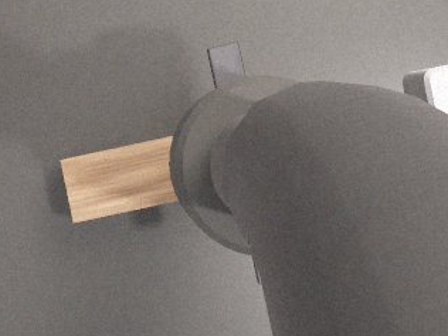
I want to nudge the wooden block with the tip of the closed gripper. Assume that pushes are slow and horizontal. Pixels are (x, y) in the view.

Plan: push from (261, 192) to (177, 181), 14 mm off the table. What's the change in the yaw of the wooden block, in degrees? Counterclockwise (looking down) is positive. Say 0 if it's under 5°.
0
